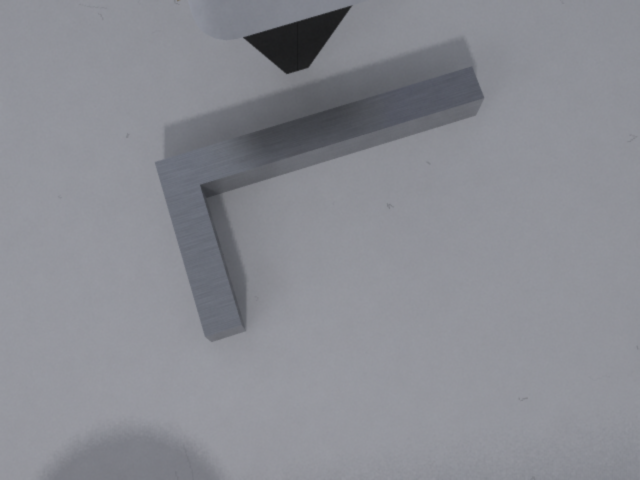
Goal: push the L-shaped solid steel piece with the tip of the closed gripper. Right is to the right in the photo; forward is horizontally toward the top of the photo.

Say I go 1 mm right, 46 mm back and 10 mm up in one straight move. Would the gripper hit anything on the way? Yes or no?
Yes
